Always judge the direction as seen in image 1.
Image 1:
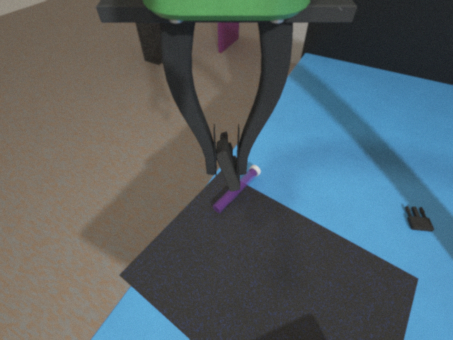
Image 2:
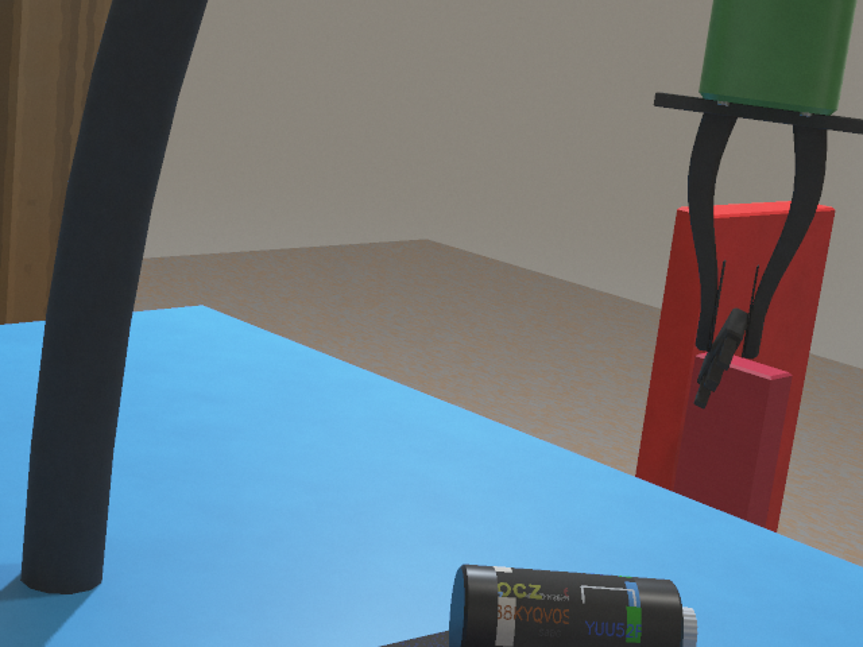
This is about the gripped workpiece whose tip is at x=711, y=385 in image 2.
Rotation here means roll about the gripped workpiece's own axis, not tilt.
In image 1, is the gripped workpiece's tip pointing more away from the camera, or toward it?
Away

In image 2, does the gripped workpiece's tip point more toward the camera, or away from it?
Toward

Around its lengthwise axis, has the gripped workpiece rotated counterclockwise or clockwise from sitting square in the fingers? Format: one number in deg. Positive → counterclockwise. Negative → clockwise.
19
